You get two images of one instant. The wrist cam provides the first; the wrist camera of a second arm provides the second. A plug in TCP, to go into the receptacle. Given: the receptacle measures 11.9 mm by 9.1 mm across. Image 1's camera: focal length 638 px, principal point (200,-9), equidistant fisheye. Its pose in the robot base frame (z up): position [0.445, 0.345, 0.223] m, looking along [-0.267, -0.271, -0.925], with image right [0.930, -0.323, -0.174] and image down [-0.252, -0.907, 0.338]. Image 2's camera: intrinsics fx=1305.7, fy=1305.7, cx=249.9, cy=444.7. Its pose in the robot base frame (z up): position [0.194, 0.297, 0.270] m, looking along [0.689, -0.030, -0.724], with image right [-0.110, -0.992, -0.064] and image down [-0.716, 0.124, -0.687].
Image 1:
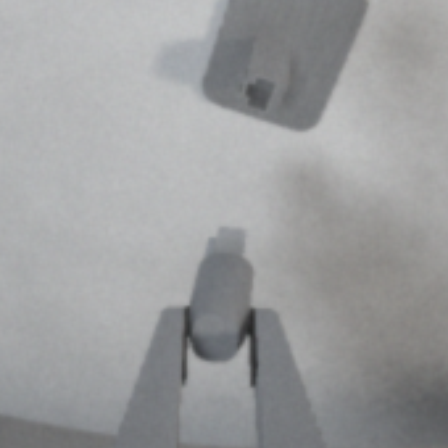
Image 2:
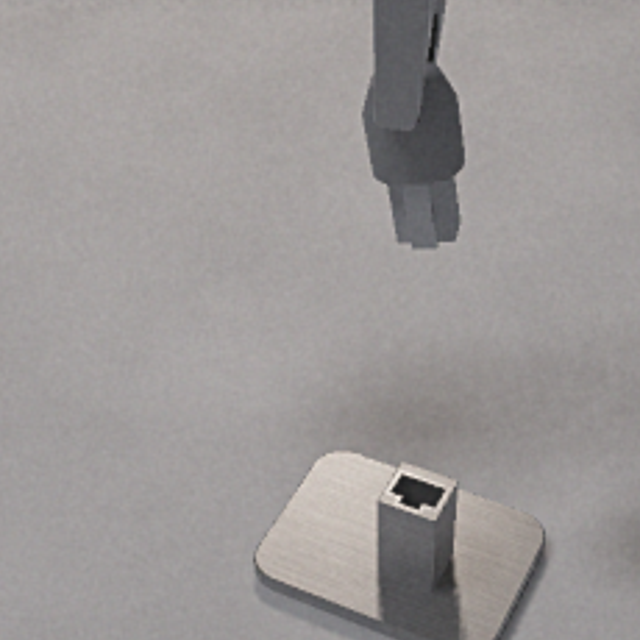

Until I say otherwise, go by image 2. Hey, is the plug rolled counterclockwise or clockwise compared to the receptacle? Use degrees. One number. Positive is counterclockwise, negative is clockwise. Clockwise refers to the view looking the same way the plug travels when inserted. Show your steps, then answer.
Across its tip, its midline runs from (400,234) to (458,232)
Matched to the receptacle, that would run from (402,230) to (456,236)
So it's rolled about 14° counterclockwise
=> 14

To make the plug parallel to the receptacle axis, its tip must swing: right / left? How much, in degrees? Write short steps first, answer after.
Tip at (429,233)
20 mm back along its center line: (415,144)
If it were straight, that would be at (433,147)
The difference has a component of 17.6 px left
At about 5.4 px/mm, that's 17.6 / 5.4 = 3.3 mm
Its back end leans asin(3.3 / 20) = 9° that way, so its tip points right
=> left, 9°

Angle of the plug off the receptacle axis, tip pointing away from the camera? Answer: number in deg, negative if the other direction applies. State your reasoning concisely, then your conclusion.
If it were straight, the plug would be seen about 53° from end-on
It's seen about 56° from end-on
Its back end leans 56 - 53 = 3° farther from the camera, so its tip points closer to the camera
=> -3
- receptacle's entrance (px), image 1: (261,94)
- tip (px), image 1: (231,247)
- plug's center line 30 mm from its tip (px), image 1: (217,326)
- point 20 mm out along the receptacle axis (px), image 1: (255,124)
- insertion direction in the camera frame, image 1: [0.17, -0.34, 0.92]
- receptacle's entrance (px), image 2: (418,490)
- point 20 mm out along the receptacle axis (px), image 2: (420,433)
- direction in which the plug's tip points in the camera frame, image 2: [0.22, 0.73, 0.65]
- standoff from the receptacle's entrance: 76.9 mm
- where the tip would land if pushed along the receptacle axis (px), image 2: (418,491)
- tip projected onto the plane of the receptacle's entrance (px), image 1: (261,94)
